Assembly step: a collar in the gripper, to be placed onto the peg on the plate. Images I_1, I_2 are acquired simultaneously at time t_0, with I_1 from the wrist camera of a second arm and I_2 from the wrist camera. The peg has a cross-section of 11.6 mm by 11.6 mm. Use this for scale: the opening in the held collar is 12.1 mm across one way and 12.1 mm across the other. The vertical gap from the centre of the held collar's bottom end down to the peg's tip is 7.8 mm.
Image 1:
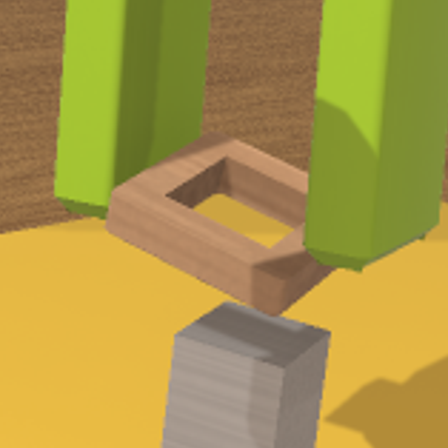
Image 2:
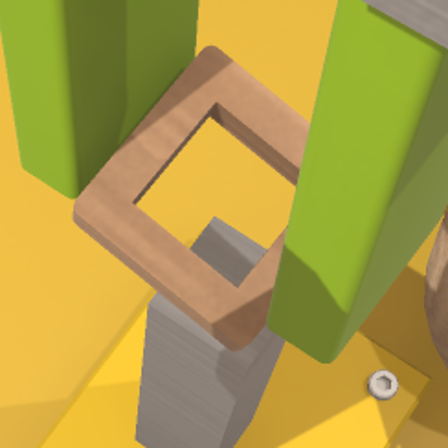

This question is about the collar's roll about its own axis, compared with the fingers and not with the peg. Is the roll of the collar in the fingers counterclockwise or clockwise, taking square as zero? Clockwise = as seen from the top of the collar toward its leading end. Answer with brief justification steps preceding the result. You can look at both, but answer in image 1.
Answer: Across its leading end, its midline runs from [155, 195] to [324, 280]
Square in the fingers, that would run from [152, 197] to [327, 278]
So it's rolled about 3° clockwise
Final answer: Clockwise

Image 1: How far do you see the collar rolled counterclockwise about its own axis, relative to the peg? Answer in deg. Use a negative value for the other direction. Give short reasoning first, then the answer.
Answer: Across its leading end, its midline runs from [155, 195] to [324, 280]
Matched to the peg, that would run from [152, 197] to [327, 278]
So it's rolled about 3° clockwise
Final answer: -3

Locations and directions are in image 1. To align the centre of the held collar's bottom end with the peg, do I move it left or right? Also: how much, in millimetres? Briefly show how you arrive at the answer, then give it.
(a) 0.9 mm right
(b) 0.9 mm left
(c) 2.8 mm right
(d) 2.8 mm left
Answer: Leading end at [238, 237], peg at [254, 332]
Gap along the axis ≈ 7.8 mm
Pushed straight on, it lands at [228, 310]
Its miss has a component of 28.1 px left
Scale that way ≈ 10.07 px/mm
Offset = 28.1 / 10.07 = 2.8 mm
Final answer: c

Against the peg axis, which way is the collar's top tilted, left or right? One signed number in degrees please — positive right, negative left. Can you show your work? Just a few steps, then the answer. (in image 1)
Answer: Leading end at [238, 237]
10 mm back along its center line: [259, 150]
If it were straight, that would be at [250, 141]
The difference has a component of 10.3 px right
At about 10.19 px/mm, that's 10.3 / 10.19 = 1.0 mm
Its top leans asin(1.0 / 10) = 6° that way, so its leading end points left
Final answer: +6

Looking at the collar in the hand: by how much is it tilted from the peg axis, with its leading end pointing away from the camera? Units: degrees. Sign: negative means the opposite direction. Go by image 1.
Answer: +11

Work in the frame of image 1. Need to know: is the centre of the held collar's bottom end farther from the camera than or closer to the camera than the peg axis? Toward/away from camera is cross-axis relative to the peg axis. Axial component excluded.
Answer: Farther

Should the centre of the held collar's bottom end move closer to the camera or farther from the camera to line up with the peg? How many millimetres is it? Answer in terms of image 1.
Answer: 4.8 mm closer
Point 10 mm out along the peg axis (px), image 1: [266, 236]
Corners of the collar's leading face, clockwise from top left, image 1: [100, 230], [205, 164], [369, 243], [275, 321]
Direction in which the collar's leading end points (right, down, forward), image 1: [-0.20, 0.90, 0.39]
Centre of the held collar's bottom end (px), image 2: [219, 205]
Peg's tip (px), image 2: [230, 291]
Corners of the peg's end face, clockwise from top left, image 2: [214, 215], [312, 278], [247, 369], [147, 303]
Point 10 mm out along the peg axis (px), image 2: [241, 248]
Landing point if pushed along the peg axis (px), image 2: [212, 241]
